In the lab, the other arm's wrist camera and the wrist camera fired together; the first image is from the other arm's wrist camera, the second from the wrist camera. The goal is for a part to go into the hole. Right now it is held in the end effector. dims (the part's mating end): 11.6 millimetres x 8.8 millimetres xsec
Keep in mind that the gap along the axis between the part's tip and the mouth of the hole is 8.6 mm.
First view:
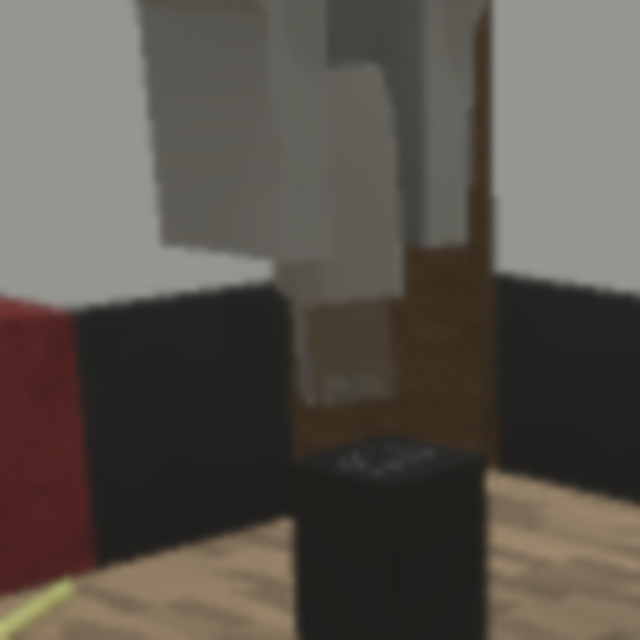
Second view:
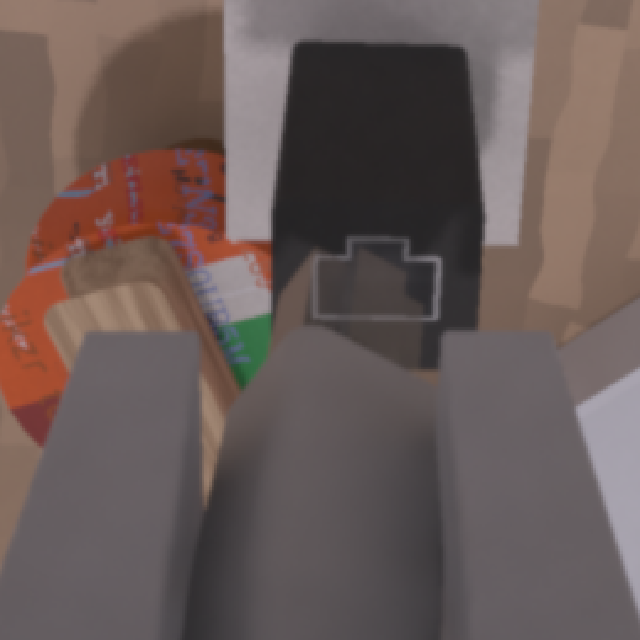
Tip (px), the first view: (347, 397)
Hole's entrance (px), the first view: (388, 458)
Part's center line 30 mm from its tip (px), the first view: (330, 182)
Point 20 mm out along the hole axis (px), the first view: (383, 319)
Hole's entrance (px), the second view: (376, 288)
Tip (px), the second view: (351, 298)
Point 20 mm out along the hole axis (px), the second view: (374, 425)
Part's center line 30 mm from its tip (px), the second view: (319, 547)
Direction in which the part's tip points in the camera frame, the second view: [0.02, -0.43, 0.90]
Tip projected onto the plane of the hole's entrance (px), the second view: (353, 245)
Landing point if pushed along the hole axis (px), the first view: (349, 456)
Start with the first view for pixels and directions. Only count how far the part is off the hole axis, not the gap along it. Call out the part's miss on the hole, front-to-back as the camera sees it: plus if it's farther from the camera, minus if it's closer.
+1.7 mm
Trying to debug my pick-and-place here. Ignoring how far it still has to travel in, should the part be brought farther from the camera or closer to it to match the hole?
Closer
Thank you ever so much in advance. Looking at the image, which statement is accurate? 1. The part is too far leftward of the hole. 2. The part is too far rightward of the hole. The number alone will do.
1
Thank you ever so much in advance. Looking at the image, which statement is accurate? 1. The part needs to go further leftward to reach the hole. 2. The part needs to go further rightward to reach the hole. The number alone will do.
2
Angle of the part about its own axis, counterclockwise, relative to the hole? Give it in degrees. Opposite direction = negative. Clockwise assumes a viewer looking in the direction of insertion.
-30
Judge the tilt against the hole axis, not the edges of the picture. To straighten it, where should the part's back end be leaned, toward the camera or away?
It should be leaned away from the camera.
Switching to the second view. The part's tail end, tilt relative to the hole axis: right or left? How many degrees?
Left, 3°
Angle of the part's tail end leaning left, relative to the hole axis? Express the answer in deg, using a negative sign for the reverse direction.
3
